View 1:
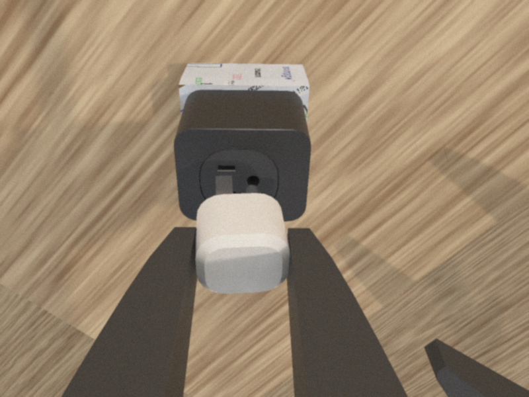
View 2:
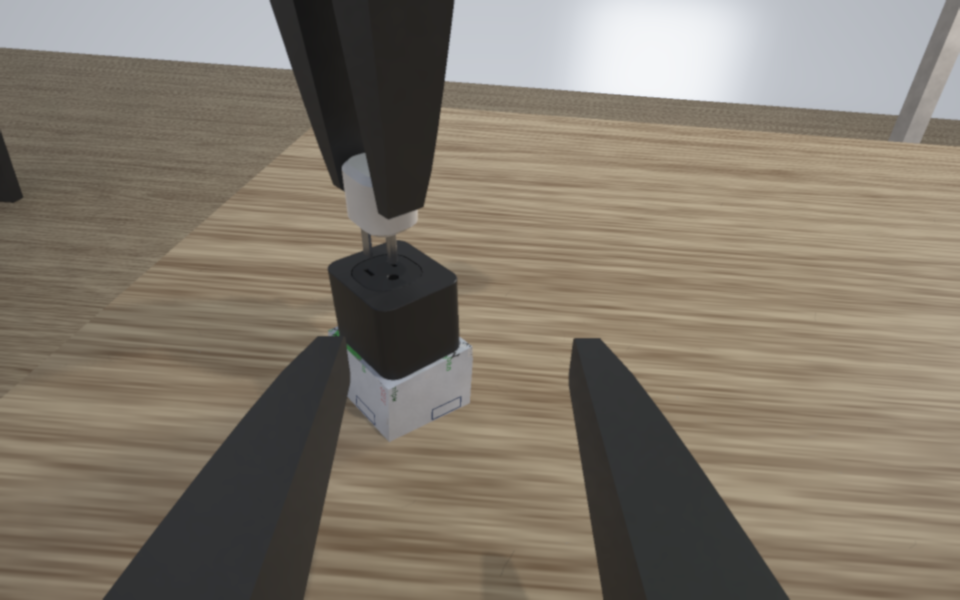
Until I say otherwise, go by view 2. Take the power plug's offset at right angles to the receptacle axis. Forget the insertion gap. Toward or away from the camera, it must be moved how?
Toward the camera
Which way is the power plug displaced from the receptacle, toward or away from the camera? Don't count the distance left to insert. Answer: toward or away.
away
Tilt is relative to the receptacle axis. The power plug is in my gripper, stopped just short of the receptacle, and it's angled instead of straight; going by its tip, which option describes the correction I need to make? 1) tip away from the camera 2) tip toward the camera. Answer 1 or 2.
2
